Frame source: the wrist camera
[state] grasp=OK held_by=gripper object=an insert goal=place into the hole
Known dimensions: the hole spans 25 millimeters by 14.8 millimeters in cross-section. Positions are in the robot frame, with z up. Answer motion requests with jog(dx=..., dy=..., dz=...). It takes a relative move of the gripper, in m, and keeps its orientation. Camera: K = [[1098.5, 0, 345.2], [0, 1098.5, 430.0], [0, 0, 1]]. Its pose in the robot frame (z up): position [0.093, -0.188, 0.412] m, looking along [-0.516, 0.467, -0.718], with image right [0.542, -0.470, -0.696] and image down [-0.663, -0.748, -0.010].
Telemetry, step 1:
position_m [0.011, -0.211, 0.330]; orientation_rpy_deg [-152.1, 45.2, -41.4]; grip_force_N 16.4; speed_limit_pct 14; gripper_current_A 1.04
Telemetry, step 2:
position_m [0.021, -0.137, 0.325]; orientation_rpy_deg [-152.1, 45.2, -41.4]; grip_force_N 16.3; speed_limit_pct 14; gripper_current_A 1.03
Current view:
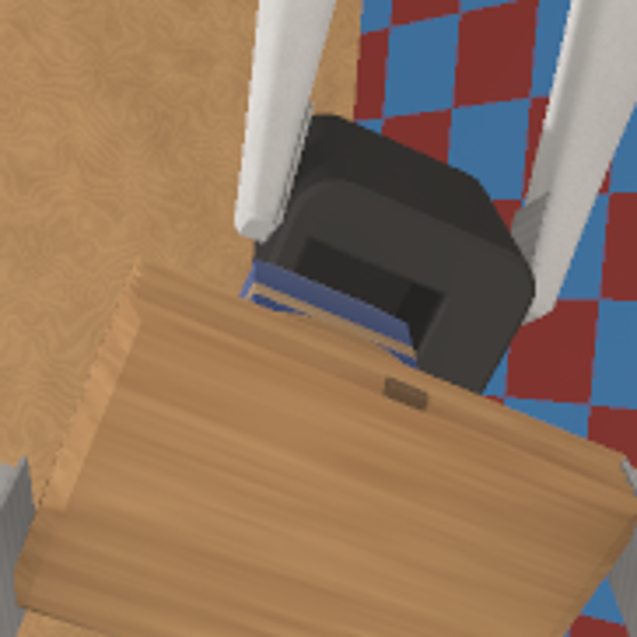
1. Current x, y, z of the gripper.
[0.021, -0.137, 0.325]
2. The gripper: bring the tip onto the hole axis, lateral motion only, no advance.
jog(dx=0.001, dy=-0.006, dz=-0.008)
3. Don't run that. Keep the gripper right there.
jog(dx=0.000, dy=0.000, dz=0.000)
